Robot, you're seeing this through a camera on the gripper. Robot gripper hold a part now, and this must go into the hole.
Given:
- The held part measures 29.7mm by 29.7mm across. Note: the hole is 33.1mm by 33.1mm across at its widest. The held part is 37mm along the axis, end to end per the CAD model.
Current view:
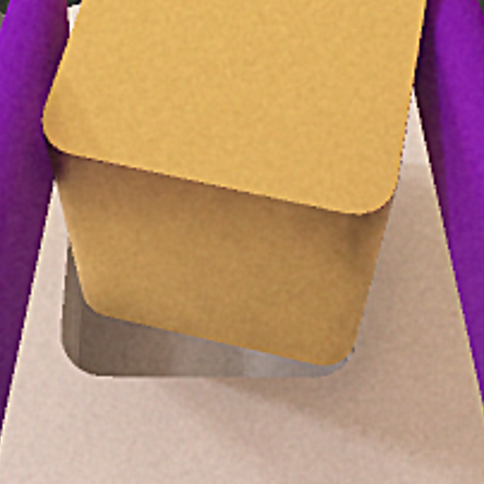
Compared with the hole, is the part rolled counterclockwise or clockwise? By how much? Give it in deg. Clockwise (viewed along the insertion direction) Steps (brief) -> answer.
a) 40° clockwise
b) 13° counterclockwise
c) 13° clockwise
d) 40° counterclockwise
Across its leading end, its midline runs from [111, 183] to [372, 239]
Matched to the hole, that would run from [107, 209] to [373, 212]
So it's rolled about 13° clockwise
So: c
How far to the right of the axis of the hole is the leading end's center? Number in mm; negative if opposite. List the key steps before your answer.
Leading end at [240, 211], hole at [210, 233]
Gap along the axis ≈ 7.5 mm
Pushed straight in, it lands at [240, 237]
Its miss has a component of 30.3 px right
Scale that way ≈ 8.58 px/mm
Offset = 30.3 / 8.58 = 3.5 mm
So: 3.5
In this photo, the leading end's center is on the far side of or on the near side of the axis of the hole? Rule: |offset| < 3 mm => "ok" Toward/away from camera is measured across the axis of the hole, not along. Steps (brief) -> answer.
Leading end at [240, 211], hole at [210, 233]
Gap along the axis ≈ 7.5 mm
Pushed straight in, it lands at [240, 237]
Its miss has a component of 5.1 px to the near side
Scale that way ≈ 8.11 px/mm
Offset = 5.1 / 8.11 = 0.6 mm
So: ok
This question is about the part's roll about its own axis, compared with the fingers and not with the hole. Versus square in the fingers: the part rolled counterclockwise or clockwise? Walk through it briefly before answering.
Across its leading end, its midline runs from [111, 183] to [372, 239]
Square in the fingers, that would run from [107, 209] to [373, 212]
So it's rolled about 13° clockwise
So: Clockwise
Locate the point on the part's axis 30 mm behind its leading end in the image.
[244, 72]
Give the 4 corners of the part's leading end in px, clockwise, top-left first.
[146, 72], [392, 122], [350, 372], [73, 308]
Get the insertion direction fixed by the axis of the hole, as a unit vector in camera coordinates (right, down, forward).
[0.02, 0.59, 0.81]
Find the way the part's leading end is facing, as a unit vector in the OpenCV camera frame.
[0.01, 0.59, 0.80]
